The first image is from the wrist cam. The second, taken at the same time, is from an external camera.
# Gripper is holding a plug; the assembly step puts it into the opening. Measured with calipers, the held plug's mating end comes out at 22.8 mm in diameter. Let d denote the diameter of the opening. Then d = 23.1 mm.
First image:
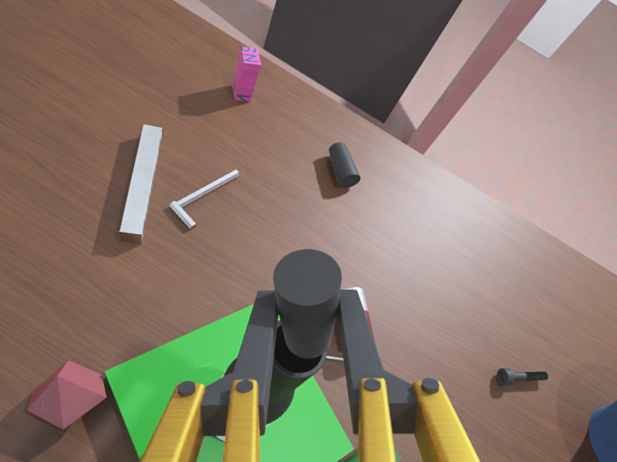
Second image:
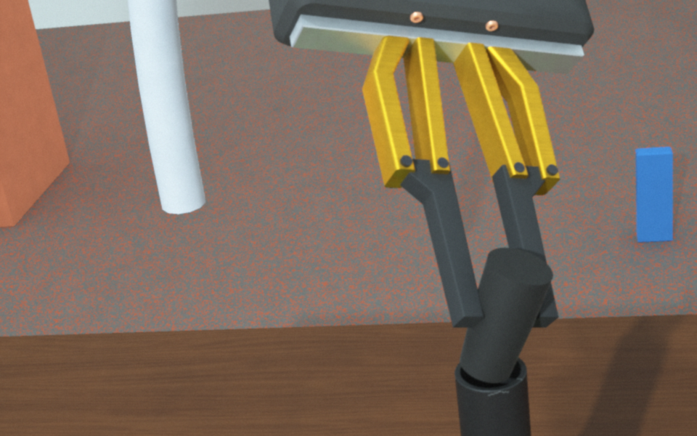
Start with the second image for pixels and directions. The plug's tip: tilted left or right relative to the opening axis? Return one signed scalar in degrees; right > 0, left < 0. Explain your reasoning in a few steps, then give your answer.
Tip at [484, 366]
30 mm back along its center line: [508, 300]
If it were straight, that would be at [478, 297]
The difference has a component of 28.8 px right
At about 2.79 px/mm, that's 28.8 / 2.79 = 10.3 mm
Its rear end leans asin(10.3 / 30) = 20° that way, so its tip points left
=> -20
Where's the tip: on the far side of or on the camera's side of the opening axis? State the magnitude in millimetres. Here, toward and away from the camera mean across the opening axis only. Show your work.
The second image: tip at [484, 366], opening at [490, 370]
The first image: tip at [308, 336], opening at [297, 345]
Let g be the gap along the axis, d the offset away from the second image's camera, and s the offset to the right in the second image
s ≈ -2.0 mm
In the second image it looks 1.5 mm out along the axis: 0.82 g + 0.57 d = 1.5
In the first image it looks 5.7 mm out along the axis: 0.41 g - 0.86 d - 0.3 s = 5.7
Solving: g = 4.5 mm, d = -3.8 mm
=> Camera's side, 3.8 mm
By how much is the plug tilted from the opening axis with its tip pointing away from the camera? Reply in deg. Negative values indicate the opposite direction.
1
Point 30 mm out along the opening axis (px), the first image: [320, 321]
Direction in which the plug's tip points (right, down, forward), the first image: [0.01, 0.65, 0.76]
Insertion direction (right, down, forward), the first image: [-0.31, 0.51, 0.81]
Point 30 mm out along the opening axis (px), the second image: [484, 302]
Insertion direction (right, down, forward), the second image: [0.12, 0.89, 0.44]
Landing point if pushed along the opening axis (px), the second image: [485, 376]
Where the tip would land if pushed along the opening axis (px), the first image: [305, 340]
